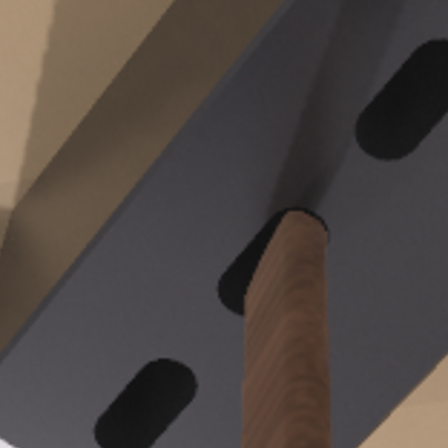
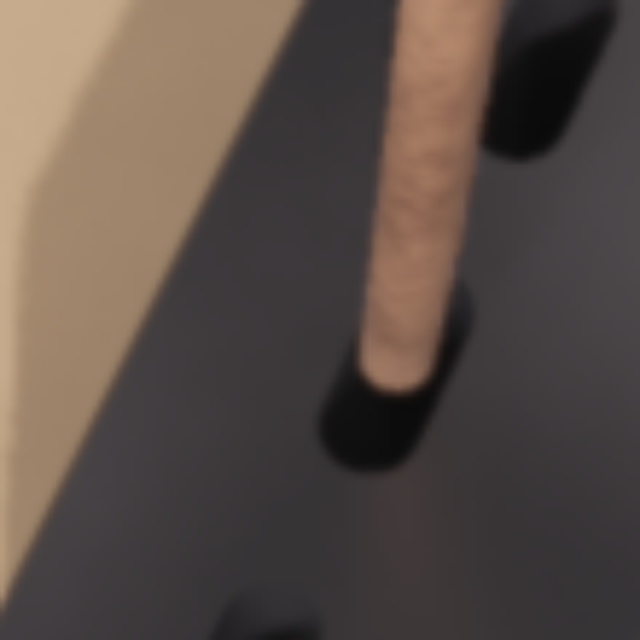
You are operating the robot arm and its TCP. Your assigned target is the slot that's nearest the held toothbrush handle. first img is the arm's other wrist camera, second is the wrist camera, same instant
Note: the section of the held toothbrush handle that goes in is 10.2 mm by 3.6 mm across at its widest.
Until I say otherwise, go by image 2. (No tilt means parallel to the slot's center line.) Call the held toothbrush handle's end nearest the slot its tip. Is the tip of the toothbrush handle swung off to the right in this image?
No.
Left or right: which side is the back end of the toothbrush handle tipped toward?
Right
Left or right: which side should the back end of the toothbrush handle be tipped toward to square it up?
Left
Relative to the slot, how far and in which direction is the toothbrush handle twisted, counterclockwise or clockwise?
It's twisted 11° counterclockwise.
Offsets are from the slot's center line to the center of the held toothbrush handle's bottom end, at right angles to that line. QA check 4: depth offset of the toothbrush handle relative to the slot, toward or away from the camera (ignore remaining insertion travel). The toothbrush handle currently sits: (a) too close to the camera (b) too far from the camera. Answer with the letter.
b
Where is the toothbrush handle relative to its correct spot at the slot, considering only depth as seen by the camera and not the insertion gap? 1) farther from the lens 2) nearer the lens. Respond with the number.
1
